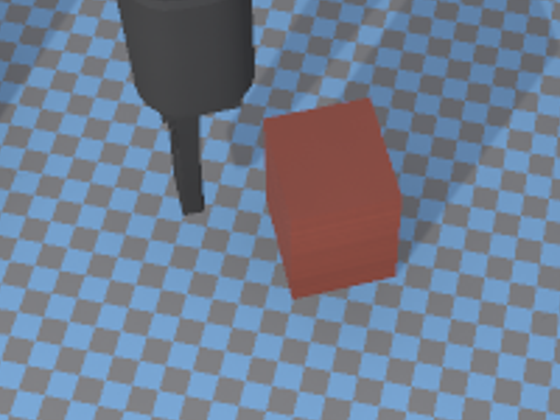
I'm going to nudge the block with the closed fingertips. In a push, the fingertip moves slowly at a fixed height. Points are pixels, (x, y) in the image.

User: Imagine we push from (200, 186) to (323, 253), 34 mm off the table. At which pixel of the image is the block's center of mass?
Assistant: (330, 199)

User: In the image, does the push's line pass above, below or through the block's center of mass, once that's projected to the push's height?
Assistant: Below it

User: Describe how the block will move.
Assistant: It slides, and turns counterclockwise by about 30° (seen from above).
